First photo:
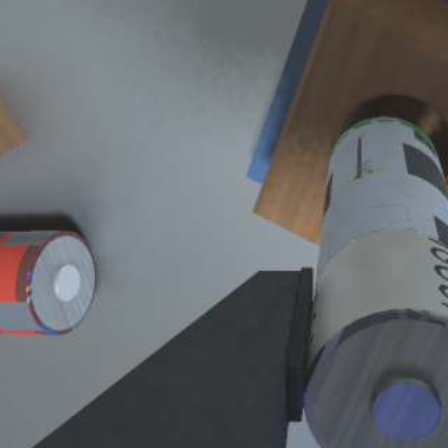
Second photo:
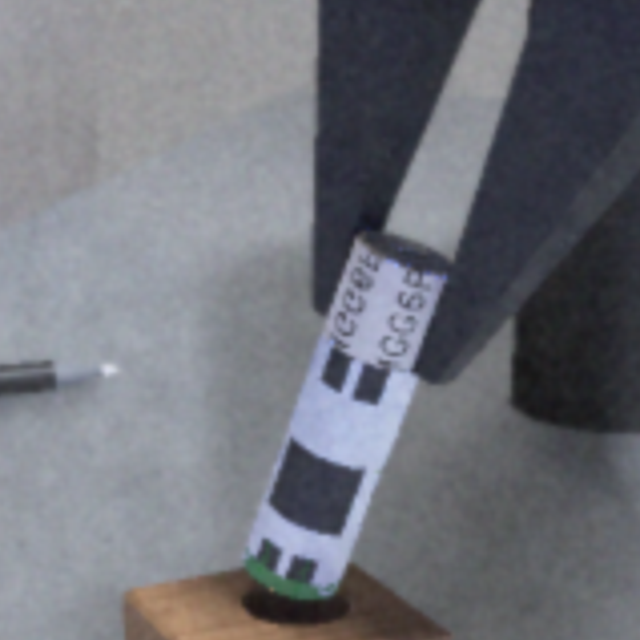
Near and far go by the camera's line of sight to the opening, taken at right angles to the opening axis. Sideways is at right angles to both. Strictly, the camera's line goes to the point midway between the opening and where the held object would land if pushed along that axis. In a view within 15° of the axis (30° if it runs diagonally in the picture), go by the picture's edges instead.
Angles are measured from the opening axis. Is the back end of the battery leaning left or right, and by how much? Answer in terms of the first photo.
Right, 11°

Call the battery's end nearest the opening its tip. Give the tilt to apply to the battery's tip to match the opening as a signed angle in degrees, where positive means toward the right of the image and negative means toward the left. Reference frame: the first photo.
+11°

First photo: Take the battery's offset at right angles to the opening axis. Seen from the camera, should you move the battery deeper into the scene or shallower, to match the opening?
Shallower

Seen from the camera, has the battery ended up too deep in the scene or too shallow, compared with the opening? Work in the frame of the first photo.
Too deep

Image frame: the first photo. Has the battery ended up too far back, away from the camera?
Yes

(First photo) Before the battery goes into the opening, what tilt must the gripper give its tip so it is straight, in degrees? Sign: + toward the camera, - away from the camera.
+15°

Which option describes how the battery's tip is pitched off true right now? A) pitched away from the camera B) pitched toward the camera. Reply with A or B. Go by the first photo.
A
